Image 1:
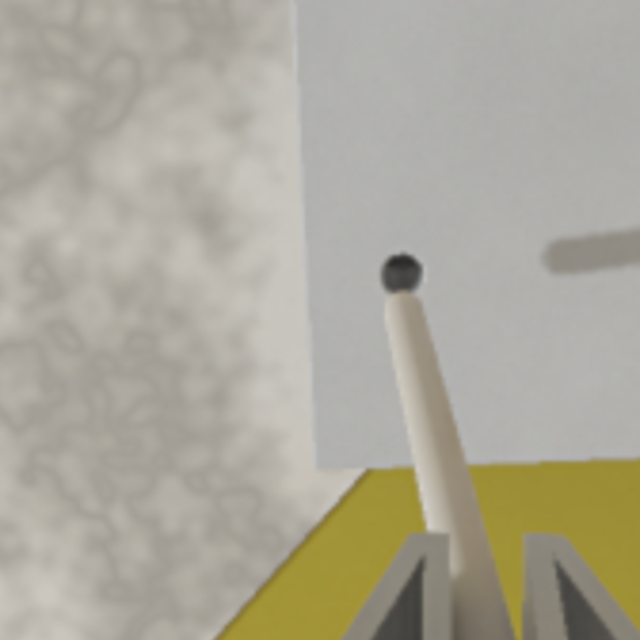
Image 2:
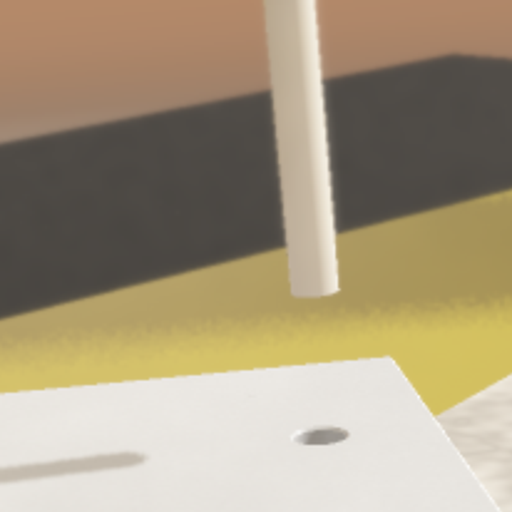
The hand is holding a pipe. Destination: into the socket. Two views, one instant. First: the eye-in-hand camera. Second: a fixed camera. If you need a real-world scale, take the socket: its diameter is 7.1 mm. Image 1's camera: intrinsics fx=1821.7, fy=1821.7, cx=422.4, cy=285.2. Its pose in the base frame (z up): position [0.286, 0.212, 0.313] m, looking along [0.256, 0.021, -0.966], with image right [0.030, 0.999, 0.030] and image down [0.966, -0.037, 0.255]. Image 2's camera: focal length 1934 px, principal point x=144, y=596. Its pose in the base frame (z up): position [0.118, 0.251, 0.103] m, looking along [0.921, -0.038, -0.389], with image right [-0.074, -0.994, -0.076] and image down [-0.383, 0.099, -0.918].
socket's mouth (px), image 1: x=402, y=275
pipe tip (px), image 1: x=403, y=310
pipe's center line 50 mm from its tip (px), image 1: x=428, y=415
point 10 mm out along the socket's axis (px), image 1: x=404, y=290
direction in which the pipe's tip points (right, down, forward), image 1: [-0.08, -0.26, 0.96]
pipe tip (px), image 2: x=314, y=291
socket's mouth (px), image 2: x=319, y=435
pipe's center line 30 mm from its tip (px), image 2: x=293, y=53
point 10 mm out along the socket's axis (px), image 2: x=316, y=362
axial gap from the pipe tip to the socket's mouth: 19.4 mm
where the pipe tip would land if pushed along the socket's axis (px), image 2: x=321, y=433
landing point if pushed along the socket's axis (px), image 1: x=401, y=279
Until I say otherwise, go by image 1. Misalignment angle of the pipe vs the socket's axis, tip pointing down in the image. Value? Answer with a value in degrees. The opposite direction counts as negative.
0
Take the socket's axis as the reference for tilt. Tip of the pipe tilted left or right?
Left
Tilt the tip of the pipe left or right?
Right
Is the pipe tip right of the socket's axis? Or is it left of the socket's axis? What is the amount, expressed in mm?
left, 0.3 mm
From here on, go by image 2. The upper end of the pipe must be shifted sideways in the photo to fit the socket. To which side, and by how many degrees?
Right, 3°
